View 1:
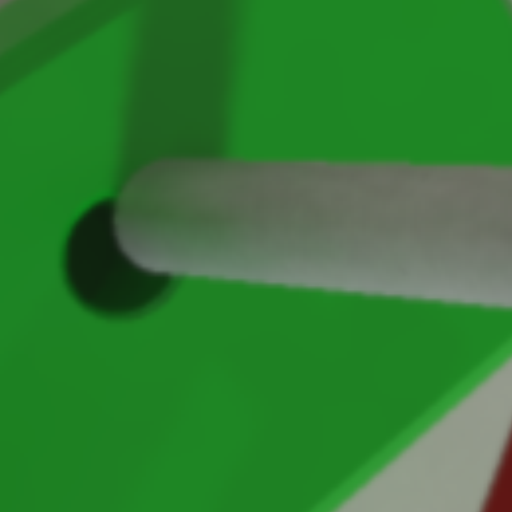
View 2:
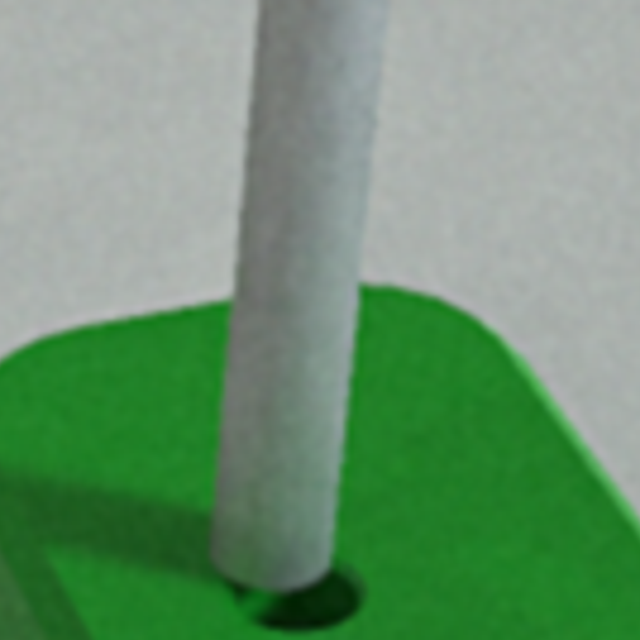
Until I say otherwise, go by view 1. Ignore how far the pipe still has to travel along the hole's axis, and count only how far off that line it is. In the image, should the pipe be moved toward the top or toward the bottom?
Bottom
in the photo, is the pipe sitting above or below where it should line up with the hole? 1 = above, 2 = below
1
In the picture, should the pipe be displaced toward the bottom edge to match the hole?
Yes
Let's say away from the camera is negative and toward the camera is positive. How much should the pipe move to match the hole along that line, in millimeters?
+2.6 mm
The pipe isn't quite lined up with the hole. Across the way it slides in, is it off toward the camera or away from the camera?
away
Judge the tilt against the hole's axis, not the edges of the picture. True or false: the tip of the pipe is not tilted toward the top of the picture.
False
